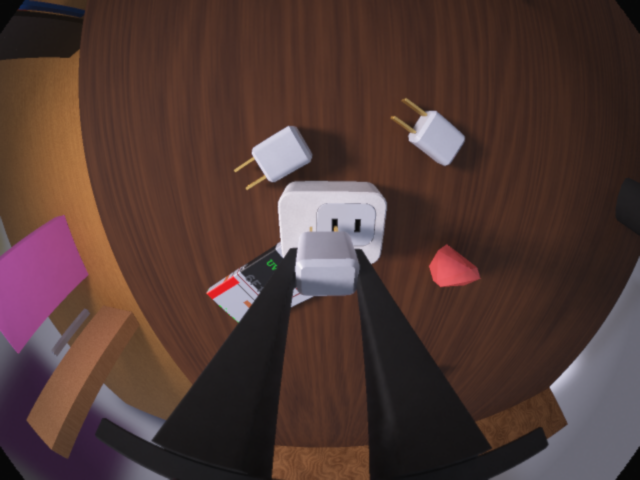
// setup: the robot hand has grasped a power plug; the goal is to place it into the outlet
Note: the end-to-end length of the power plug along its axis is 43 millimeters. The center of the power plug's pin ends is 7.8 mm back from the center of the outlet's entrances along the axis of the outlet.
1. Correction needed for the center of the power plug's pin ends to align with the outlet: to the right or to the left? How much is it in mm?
Right, 12.4 mm

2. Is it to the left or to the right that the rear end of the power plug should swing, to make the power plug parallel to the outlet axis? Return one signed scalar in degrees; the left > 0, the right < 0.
2

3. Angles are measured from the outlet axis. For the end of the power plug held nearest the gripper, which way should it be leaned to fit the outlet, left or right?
left

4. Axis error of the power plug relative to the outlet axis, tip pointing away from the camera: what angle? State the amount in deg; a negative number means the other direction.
1

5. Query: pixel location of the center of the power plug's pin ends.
(323, 231)

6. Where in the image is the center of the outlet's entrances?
(346, 225)

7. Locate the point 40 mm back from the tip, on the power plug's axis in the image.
(327, 276)

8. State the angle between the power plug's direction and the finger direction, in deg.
4°

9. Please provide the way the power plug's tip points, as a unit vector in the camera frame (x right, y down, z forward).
[-0.02, -0.45, 0.90]

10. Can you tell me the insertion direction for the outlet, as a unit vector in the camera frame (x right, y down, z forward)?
[0.01, -0.47, 0.88]

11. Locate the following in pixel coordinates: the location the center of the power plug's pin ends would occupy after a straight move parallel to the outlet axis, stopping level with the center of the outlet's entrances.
(323, 225)

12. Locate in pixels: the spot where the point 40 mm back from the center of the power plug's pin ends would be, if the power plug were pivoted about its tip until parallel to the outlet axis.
(323, 278)

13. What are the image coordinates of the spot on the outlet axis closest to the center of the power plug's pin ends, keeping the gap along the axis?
(347, 231)

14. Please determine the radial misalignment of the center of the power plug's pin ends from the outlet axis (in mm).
12.5 mm
